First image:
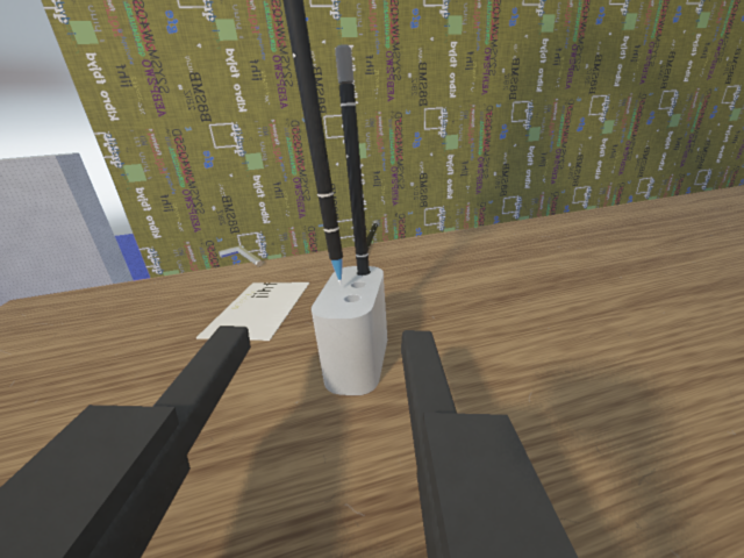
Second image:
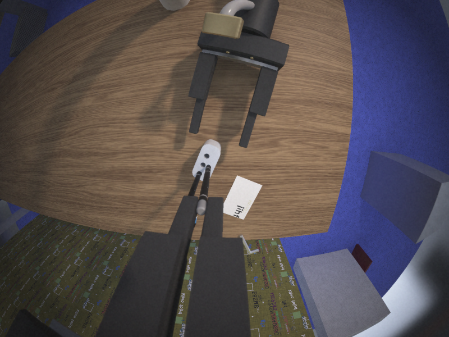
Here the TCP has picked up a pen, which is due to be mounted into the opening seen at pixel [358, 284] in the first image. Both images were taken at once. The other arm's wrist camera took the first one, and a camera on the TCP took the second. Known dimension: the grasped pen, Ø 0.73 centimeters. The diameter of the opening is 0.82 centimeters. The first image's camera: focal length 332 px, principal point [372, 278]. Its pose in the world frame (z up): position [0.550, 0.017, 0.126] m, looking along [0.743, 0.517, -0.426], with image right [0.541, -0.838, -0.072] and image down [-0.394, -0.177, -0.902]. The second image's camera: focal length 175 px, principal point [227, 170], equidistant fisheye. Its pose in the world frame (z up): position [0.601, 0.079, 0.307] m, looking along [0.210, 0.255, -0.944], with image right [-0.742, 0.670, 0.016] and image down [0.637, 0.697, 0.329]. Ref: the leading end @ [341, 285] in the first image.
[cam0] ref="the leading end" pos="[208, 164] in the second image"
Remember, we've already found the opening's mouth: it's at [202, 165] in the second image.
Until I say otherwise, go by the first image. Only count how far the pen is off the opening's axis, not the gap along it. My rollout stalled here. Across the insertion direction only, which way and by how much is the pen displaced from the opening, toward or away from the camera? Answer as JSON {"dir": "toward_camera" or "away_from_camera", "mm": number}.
{"dir": "toward_camera", "mm": 3.0}

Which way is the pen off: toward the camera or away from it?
Toward the camera, 3.0 mm.
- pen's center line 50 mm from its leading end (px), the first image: [325, 193]
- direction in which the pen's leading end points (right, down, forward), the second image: [-0.06, -0.27, 0.96]
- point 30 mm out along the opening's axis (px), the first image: [353, 231]
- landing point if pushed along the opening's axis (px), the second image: [209, 164]

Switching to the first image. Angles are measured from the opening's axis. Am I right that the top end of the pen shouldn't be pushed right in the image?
No
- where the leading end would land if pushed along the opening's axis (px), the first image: [341, 288]
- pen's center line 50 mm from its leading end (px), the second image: [207, 173]
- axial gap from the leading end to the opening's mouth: 1.8 mm

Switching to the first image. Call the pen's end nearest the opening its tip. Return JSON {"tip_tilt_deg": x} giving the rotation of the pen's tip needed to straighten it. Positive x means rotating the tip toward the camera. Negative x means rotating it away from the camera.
{"tip_tilt_deg": 4.1}
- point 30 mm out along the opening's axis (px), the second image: [200, 171]
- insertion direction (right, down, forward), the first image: [0.07, 0.90, 0.43]
